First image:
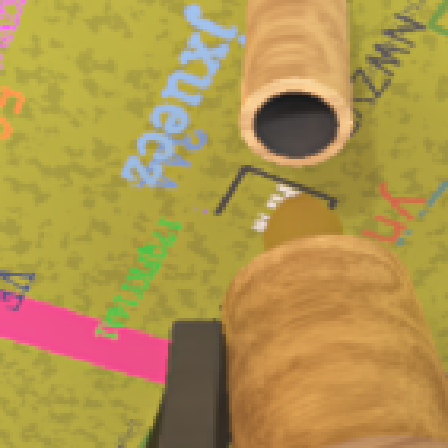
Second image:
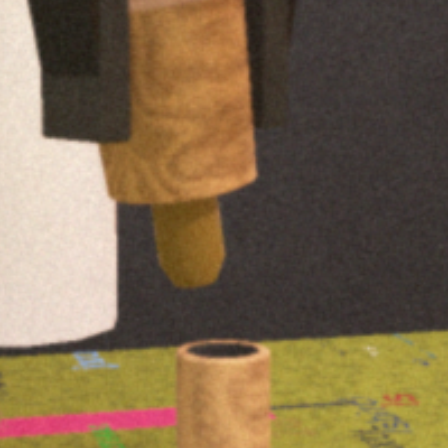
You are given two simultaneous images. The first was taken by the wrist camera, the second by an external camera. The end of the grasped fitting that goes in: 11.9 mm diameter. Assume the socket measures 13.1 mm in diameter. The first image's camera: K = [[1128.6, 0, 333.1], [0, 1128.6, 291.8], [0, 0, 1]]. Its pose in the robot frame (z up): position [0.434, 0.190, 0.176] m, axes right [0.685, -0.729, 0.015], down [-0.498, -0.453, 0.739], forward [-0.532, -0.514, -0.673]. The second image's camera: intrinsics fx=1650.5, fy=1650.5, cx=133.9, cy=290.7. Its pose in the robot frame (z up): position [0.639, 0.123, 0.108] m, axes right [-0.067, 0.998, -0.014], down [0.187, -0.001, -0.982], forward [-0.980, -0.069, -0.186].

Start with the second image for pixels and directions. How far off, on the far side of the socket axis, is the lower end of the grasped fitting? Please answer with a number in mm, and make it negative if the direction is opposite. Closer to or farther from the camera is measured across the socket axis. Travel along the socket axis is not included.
5.2
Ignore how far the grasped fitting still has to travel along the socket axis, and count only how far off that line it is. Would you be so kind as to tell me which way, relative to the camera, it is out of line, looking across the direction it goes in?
Away from the camera
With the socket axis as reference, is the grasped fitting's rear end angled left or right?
Left
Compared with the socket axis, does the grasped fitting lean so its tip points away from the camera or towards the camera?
Away
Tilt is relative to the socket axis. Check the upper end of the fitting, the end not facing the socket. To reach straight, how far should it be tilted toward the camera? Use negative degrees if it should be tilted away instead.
-6°
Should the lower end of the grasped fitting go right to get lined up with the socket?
Yes
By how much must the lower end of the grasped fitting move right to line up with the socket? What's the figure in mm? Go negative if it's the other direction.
4.9
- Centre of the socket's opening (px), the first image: (295, 125)
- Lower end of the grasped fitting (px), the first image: (297, 213)
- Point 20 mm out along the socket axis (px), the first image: (294, 217)
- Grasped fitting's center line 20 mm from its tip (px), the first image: (319, 313)
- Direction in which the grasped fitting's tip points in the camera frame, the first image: [-0.17, -0.73, 0.66]
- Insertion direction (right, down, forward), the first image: [-0.02, -0.74, 0.67]
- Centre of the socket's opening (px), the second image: (222, 350)
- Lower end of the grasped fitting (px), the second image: (195, 281)
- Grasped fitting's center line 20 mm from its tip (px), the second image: (180, 173)
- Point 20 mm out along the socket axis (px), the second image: (222, 239)
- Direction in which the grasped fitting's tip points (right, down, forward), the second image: [0.14, 0.95, 0.28]
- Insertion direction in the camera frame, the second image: [0.01, 0.98, 0.19]
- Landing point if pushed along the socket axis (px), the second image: (195, 344)
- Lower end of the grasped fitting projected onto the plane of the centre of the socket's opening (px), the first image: (298, 161)
